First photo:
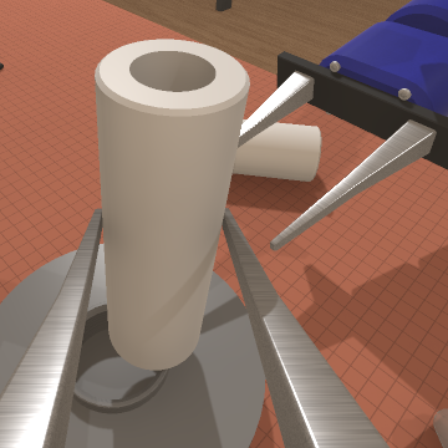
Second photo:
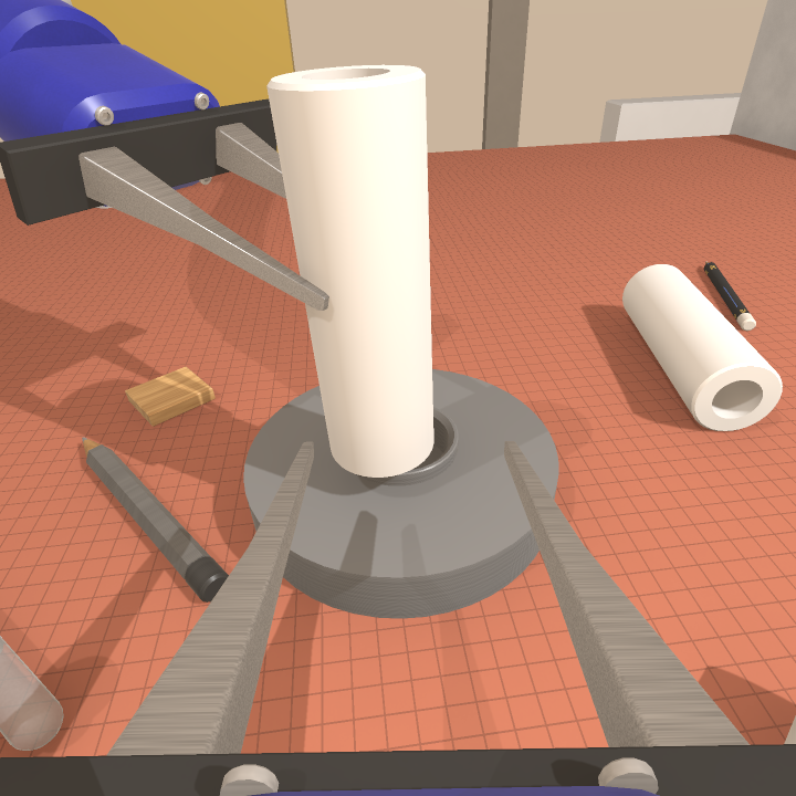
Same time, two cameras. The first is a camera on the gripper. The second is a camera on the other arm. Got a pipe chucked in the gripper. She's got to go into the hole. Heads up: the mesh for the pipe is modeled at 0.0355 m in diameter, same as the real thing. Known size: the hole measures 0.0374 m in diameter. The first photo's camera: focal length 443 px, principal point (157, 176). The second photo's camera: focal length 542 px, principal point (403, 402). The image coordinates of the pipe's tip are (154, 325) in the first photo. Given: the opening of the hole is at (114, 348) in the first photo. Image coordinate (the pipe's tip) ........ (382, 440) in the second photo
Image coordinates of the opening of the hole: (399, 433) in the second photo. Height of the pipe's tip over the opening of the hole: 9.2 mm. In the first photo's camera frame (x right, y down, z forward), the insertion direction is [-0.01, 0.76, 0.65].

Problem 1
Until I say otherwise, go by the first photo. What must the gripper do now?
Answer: Move the pipe 15.8 mm to the left and 3.4 mm nearer to the camera. Then guide it straight in.
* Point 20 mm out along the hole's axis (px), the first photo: (112, 320)
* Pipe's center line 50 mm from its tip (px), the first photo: (160, 239)
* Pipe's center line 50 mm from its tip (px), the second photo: (369, 309)
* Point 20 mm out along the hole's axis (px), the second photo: (397, 389)
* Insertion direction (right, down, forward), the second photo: [0.03, 0.82, 0.58]
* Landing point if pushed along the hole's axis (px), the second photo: (383, 461)
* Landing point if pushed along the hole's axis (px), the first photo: (154, 337)
